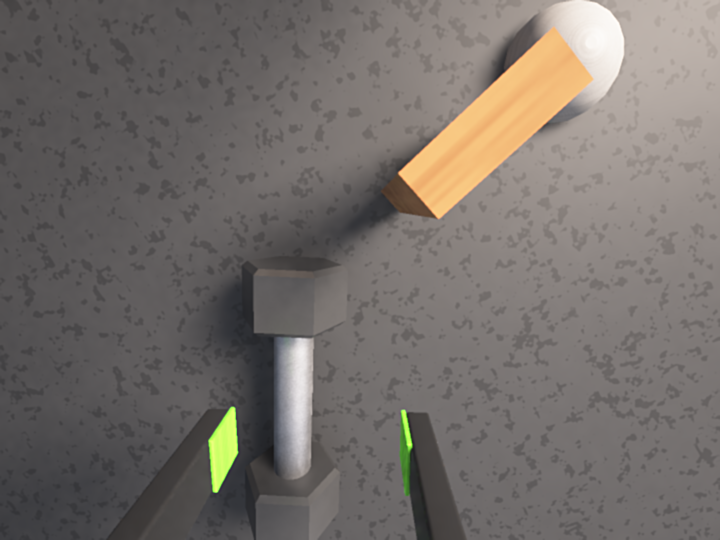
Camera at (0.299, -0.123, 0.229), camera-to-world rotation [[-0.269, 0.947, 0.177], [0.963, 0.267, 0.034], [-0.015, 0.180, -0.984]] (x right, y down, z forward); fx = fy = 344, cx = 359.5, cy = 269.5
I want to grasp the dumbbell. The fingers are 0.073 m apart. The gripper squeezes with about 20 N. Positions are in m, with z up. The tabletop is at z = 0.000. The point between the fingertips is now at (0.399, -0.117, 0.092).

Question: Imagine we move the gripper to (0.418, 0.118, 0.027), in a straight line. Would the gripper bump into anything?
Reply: No.
